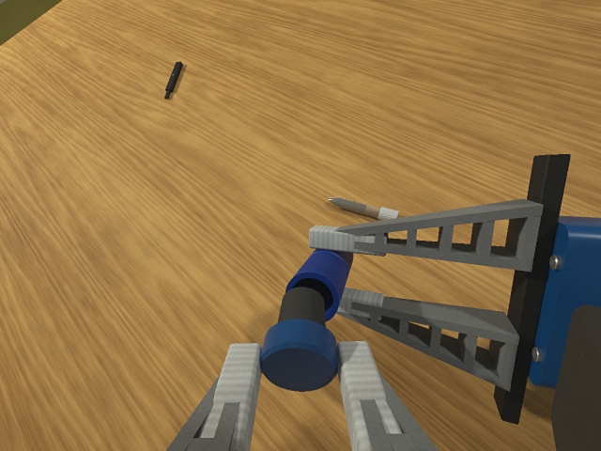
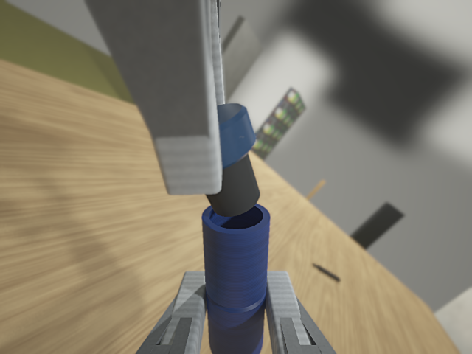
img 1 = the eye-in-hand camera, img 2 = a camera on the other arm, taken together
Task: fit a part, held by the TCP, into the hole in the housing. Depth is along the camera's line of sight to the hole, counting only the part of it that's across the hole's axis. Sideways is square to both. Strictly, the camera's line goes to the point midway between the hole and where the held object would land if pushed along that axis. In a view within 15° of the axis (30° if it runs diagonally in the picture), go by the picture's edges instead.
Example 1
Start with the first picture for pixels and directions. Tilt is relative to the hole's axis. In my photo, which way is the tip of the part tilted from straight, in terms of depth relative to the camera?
Toward the camera

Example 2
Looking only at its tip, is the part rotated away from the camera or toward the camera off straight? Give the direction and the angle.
Toward the camera, 12°

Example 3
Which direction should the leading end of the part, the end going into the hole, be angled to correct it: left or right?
right

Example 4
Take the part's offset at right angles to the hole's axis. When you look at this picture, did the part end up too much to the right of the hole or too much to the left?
left

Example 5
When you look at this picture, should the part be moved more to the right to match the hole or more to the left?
right

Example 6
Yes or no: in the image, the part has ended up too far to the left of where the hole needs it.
Yes
